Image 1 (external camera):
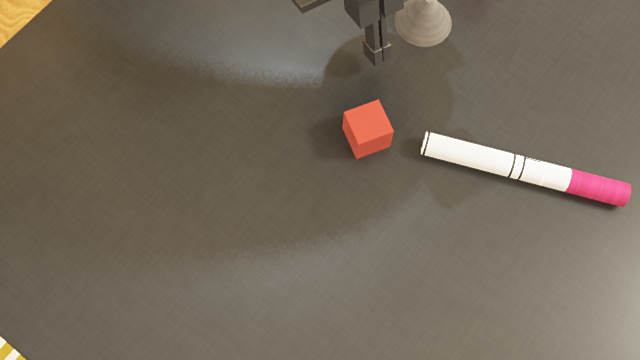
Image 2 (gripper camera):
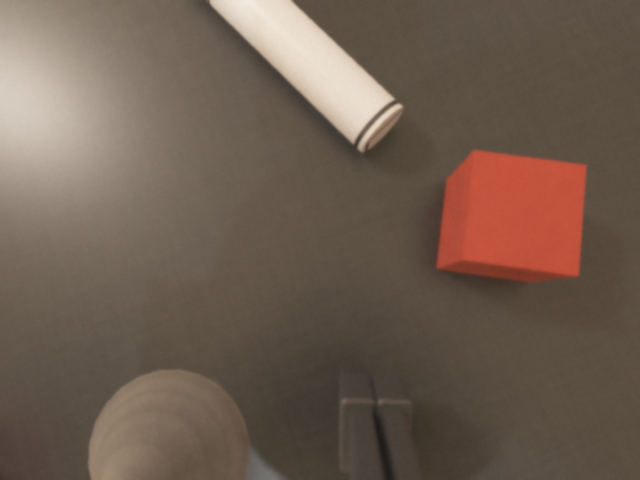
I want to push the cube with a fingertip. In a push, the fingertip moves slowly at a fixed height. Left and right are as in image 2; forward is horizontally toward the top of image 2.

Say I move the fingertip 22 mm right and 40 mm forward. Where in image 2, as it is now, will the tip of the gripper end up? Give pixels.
[459, 236]

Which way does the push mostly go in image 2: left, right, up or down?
up

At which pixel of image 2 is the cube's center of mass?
[504, 222]

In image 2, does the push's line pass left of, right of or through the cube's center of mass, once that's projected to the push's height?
Left of it

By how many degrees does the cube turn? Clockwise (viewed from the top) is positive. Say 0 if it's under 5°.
31
